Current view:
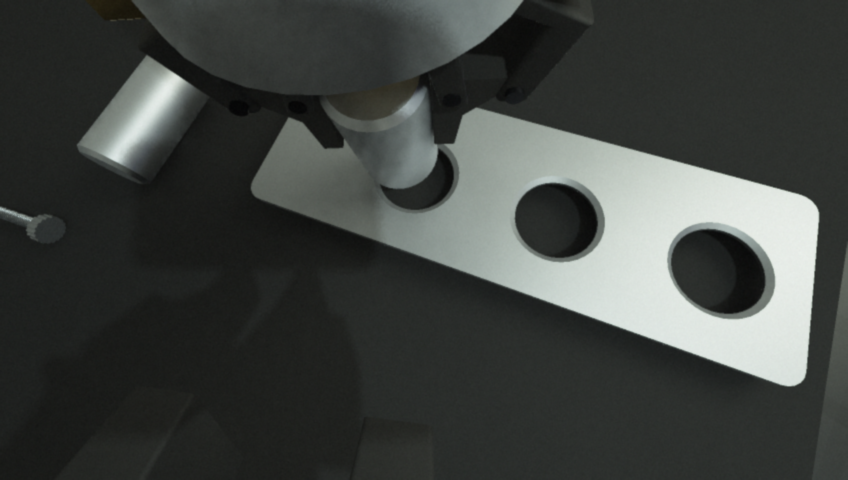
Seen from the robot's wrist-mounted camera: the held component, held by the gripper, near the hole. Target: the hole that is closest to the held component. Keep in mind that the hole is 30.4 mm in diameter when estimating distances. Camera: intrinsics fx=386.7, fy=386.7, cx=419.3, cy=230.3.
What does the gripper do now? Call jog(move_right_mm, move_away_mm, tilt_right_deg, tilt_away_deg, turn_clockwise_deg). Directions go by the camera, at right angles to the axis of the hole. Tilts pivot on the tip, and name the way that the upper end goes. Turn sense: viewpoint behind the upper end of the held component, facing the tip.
jog(4.4, -3.3, 2, 9, 0)

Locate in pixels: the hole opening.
(416, 173)

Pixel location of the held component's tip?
(400, 154)

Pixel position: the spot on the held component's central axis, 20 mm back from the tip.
(391, 131)

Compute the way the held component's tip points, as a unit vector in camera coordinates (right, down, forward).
[0.09, 0.17, 0.98]

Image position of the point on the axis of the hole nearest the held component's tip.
(413, 159)

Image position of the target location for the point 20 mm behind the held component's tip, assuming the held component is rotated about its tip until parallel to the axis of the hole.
(392, 122)

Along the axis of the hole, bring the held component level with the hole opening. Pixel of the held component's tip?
(403, 168)
